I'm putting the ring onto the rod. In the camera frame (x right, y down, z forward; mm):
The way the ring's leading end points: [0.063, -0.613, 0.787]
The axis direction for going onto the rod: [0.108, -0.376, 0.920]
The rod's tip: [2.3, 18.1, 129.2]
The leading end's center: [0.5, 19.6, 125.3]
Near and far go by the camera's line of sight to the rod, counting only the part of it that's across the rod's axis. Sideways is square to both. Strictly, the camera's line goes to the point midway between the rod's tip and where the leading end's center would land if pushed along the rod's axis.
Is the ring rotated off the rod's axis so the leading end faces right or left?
left
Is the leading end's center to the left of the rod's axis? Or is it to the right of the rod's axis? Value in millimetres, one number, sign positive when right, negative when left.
-1.4
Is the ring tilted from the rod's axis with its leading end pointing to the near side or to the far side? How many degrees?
15.1 degrees to the near side
